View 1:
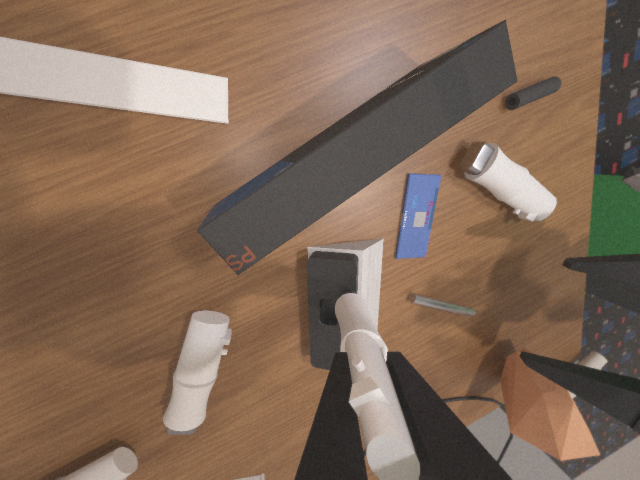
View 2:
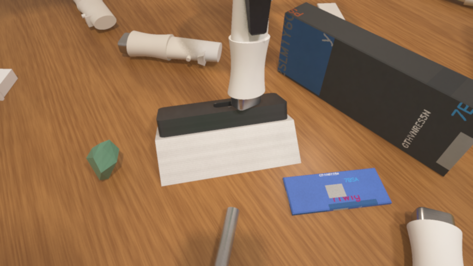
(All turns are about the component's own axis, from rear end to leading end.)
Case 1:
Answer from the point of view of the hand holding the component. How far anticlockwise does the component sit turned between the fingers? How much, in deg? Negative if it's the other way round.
+29

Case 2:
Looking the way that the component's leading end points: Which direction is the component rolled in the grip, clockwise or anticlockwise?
Anticlockwise

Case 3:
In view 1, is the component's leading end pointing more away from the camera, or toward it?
Away

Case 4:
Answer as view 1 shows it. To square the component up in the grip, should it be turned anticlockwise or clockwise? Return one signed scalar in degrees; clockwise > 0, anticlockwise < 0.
+29
